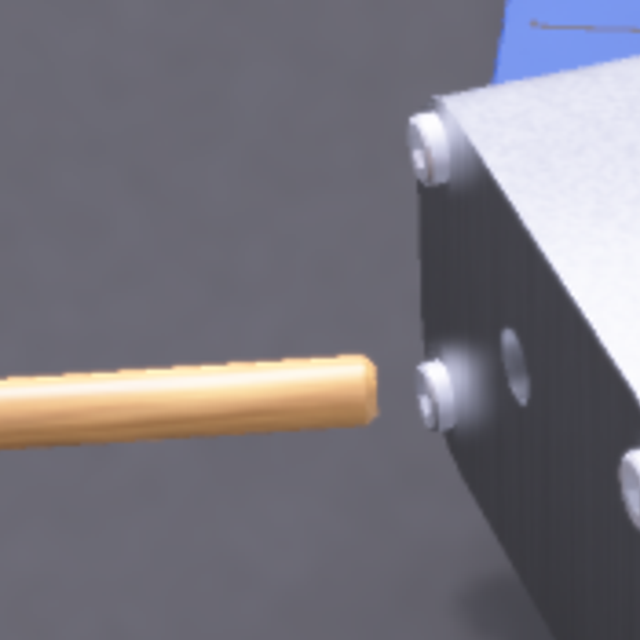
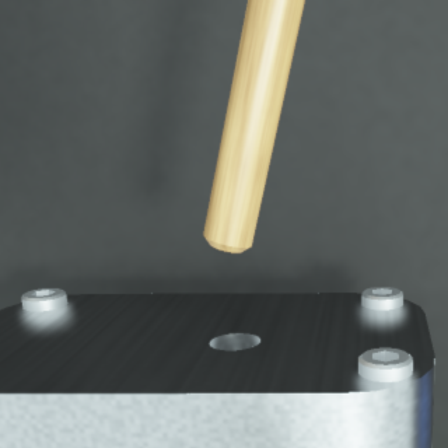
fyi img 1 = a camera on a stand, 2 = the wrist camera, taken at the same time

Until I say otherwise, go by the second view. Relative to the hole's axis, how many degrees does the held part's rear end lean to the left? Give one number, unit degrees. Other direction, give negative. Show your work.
Tip at [226, 247]
20 mm back along its center line: [265, 53]
If it were straight, that would be at [209, 44]
The difference has a component of 55.8 px to the right
At about 10.27 px/mm, that's 55.8 / 10.27 = 5.4 mm
Its rear end leans asin(5.4 / 20) = 16° that way, so its tip points to the left
Answer: -16

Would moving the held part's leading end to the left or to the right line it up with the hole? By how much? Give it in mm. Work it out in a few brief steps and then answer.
Tip at [226, 247], hole at [235, 341]
Gap along the axis ≈ 11.2 mm
Pushed straight in, it lands at [234, 343]
Its miss has a component of 1.1 px to the left
Scale that way ≈ 8.78 px/mm
Offset = 1.1 / 8.78 = 0.1 mm
Answer: 0.1 mm right
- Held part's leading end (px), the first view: [376, 390]
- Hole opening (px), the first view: [515, 365]
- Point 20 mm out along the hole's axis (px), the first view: [264, 421]
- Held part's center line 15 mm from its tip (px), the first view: [178, 403]
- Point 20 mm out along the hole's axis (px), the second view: [220, 162]
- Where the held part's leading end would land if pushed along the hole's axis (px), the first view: [515, 359]

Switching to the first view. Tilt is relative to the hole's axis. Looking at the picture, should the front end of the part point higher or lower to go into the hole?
higher

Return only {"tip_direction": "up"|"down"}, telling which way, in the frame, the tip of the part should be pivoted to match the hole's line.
{"tip_direction": "up"}

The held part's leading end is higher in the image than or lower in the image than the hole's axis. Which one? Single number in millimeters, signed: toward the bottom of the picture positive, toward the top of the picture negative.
-0.5

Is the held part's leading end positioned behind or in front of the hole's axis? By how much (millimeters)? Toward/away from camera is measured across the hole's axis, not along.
0.4 mm in front
